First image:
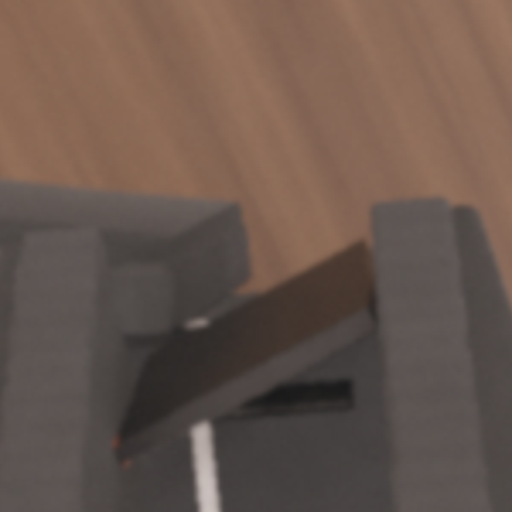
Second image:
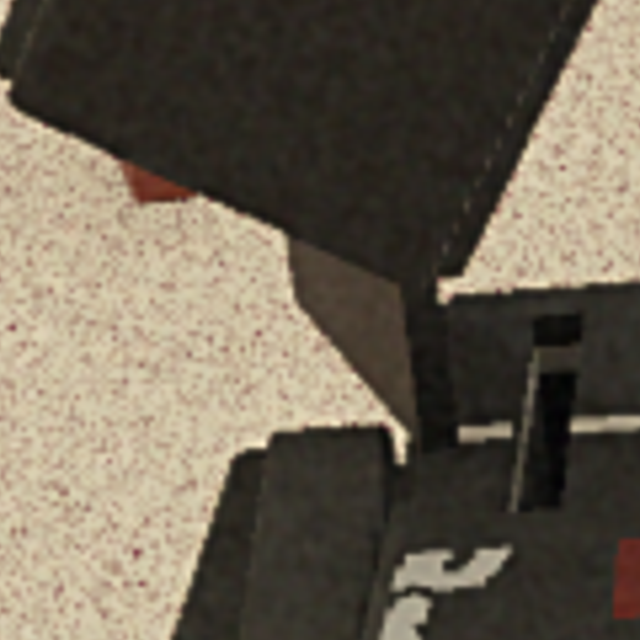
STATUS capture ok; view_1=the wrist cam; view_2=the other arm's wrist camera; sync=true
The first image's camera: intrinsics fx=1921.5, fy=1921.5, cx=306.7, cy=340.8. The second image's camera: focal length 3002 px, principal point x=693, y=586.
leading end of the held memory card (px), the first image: x=260, y=305
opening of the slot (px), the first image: x=226, y=404
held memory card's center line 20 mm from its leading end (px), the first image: x=250, y=353
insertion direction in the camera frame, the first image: [0.02, -0.23, 0.97]
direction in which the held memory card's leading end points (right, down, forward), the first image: [0.02, -0.23, 0.97]
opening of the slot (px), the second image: x=545, y=406
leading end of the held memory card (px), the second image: x=373, y=371
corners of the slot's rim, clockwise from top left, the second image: x=530, y=316, x=584, y=312, x=561, y=508, x=499, y=512
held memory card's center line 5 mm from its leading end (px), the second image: x=360, y=289
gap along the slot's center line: 0.9 mm
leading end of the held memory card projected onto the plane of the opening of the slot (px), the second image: x=375, y=385
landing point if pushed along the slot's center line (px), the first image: x=260, y=303

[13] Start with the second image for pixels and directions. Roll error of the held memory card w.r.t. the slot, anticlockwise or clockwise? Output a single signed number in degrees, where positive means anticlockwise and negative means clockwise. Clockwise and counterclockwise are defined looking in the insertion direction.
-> 24

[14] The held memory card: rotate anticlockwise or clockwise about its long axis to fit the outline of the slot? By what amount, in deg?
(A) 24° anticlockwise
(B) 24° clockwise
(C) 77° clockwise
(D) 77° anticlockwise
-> B

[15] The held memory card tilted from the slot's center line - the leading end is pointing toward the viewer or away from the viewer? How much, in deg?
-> 0°

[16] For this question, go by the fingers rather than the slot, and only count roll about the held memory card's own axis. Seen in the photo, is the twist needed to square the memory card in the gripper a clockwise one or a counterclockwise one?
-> It's a clockwise twist.

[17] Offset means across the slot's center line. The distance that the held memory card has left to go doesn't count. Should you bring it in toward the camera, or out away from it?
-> In toward the camera

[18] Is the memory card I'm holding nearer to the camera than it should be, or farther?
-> It's farther than it should be.
